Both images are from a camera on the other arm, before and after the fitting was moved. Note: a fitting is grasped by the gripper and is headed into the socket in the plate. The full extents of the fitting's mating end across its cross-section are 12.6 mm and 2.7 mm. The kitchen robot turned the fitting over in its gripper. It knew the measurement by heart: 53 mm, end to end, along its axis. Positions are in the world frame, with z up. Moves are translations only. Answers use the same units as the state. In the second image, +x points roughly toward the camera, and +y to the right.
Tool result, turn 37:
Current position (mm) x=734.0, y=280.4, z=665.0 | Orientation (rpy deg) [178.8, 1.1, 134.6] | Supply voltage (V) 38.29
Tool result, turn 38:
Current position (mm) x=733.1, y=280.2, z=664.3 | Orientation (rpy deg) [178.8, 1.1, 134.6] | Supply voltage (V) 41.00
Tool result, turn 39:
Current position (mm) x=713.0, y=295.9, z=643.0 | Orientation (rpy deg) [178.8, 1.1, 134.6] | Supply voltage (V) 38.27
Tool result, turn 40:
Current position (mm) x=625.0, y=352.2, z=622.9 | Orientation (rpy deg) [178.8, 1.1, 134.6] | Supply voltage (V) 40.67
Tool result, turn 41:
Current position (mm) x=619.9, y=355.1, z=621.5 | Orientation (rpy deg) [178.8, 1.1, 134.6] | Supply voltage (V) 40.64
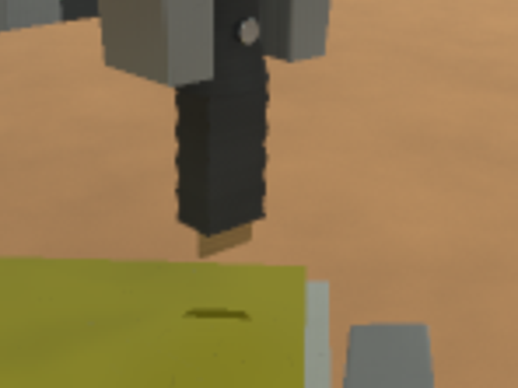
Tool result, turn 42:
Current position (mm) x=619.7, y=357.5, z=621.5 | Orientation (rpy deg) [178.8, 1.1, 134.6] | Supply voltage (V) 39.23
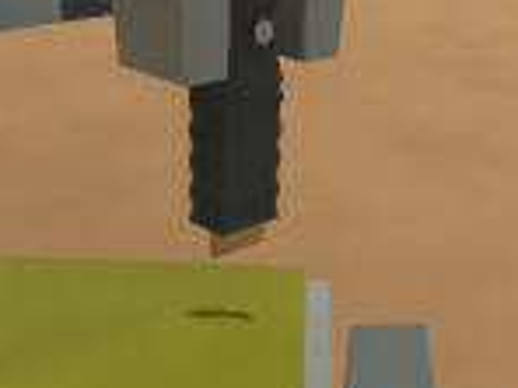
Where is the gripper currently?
x=619.7, y=357.5, z=621.5

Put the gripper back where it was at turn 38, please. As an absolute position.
x=733.1, y=280.2, z=664.3
